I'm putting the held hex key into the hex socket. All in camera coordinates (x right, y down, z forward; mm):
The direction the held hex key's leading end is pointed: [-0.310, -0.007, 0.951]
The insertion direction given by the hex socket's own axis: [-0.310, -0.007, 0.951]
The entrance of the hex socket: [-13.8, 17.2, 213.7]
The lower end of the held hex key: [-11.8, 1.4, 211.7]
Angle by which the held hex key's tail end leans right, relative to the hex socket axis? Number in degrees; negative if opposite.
0
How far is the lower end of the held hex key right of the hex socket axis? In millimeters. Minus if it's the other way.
1.3
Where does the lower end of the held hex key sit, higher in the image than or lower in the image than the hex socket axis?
higher
